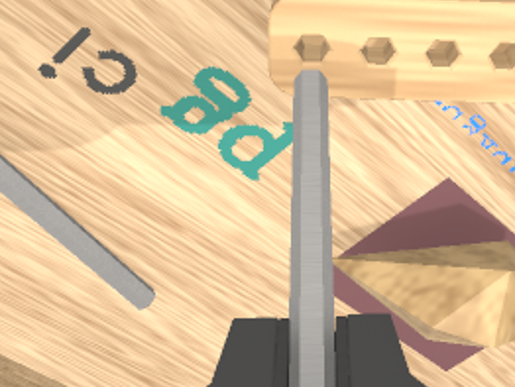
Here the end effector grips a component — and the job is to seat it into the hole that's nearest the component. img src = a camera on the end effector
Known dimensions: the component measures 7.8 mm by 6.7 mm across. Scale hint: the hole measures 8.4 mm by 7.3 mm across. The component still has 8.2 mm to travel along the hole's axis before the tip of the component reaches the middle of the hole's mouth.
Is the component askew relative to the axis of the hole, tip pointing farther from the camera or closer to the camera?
Closer
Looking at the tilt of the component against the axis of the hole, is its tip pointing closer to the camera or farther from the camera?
Closer
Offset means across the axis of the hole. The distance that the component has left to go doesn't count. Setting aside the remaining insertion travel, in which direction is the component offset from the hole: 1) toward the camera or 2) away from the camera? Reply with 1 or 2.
2
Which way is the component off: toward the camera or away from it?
Away from the camera, 3 mm.
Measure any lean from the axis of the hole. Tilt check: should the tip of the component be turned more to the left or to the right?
right
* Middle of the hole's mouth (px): (312, 50)
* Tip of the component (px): (310, 78)
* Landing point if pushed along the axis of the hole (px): (311, 60)
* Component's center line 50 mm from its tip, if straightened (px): (302, 240)
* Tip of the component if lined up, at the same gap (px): (311, 68)
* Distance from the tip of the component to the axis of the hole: 3 mm
